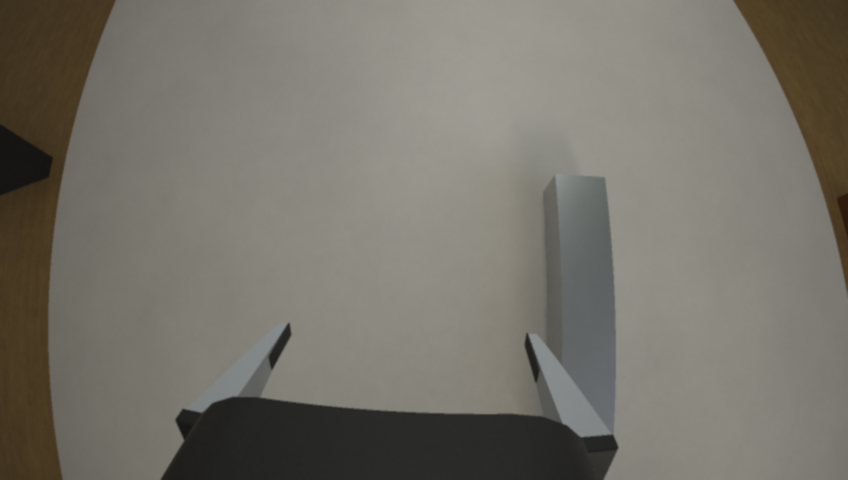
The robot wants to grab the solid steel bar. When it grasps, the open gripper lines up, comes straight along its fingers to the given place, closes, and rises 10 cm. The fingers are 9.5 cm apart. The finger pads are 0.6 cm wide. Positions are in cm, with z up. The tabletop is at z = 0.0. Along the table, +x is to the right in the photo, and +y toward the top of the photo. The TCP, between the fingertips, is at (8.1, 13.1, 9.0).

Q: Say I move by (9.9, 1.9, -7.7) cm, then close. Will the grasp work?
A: Yes.

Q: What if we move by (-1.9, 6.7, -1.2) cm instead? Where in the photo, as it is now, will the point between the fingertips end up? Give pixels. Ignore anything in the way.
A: (366, 188)

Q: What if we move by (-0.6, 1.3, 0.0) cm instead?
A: (390, 302)

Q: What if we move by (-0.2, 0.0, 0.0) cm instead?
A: (400, 336)

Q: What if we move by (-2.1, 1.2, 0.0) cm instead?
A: (354, 305)

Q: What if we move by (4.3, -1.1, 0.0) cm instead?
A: (513, 362)

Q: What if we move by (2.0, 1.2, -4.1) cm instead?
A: (452, 313)

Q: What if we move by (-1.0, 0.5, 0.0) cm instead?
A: (381, 322)

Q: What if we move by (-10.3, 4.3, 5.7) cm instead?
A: (111, 188)
